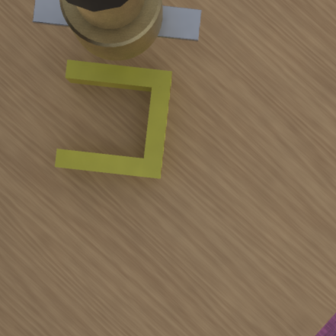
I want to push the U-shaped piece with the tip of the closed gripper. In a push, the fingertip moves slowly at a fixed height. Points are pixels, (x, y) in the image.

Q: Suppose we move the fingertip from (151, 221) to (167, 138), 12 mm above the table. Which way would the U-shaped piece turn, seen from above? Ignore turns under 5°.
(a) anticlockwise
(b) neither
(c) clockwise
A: a

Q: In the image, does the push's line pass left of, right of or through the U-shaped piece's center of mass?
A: Right of it

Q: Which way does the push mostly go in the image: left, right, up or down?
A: up
